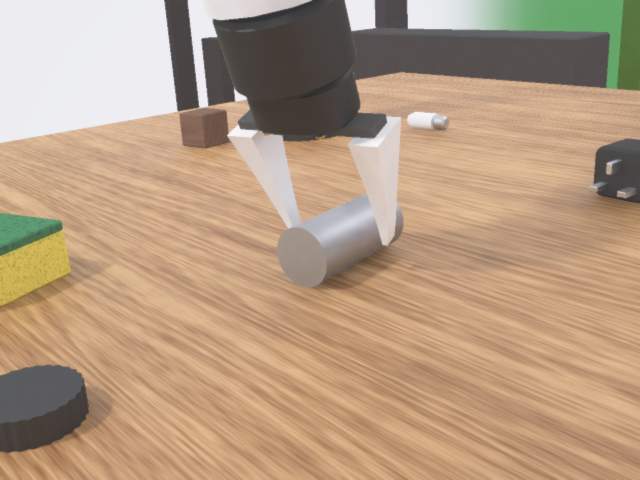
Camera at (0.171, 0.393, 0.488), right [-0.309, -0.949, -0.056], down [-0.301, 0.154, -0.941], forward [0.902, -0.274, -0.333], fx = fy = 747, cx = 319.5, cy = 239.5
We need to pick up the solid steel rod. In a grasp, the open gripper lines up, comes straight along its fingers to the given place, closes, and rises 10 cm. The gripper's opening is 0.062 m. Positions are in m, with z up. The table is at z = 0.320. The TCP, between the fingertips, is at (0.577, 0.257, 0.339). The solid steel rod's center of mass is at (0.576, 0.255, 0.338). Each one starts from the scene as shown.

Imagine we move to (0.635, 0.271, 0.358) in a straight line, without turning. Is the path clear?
No

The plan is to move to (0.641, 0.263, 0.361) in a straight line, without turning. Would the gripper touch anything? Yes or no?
Yes

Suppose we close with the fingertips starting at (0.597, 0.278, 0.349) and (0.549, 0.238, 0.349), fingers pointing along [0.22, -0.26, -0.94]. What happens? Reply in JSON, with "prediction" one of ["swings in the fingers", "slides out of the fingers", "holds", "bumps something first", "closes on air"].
{"prediction": "slides out of the fingers"}

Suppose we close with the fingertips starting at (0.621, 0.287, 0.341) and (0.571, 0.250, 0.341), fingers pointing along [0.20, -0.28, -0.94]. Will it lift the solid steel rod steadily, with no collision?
No

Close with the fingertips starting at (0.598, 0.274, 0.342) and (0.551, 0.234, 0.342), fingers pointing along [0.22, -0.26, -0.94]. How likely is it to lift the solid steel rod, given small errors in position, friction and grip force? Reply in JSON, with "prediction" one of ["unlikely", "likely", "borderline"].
{"prediction": "borderline"}

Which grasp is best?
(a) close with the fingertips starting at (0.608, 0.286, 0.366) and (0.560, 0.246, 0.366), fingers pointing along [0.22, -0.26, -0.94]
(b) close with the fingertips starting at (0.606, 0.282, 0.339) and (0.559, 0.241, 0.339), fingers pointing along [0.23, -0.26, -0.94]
(b)

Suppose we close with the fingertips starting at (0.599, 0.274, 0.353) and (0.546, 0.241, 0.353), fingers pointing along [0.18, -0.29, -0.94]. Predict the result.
It slips out of the fingers as they lift.

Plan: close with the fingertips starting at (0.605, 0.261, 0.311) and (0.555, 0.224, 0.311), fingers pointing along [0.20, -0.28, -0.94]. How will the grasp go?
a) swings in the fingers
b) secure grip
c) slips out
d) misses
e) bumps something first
e

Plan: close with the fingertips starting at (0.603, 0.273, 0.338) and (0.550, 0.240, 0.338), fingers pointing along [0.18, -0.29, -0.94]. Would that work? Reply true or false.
true

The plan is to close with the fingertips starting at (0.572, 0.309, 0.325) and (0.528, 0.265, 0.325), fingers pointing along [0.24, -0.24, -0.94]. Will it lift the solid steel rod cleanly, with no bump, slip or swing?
No.

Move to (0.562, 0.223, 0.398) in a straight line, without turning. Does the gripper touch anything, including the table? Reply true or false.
false

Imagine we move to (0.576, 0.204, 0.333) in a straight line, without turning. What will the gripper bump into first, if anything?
The solid steel rod
